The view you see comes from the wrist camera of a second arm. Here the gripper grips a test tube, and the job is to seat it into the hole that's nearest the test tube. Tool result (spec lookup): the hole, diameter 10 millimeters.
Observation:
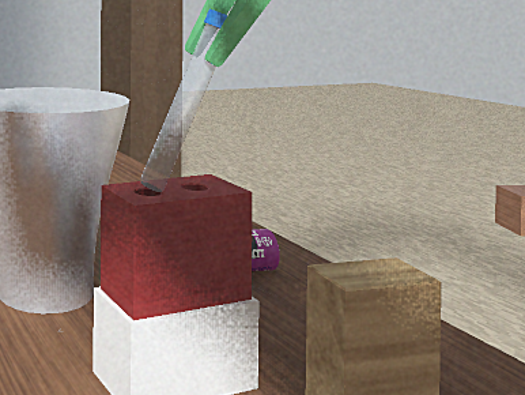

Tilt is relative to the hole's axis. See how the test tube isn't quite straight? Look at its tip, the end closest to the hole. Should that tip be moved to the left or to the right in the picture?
Right

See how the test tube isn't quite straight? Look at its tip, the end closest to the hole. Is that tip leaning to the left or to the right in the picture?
Left

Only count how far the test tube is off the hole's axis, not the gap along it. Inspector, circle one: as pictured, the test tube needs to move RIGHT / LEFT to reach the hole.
Left
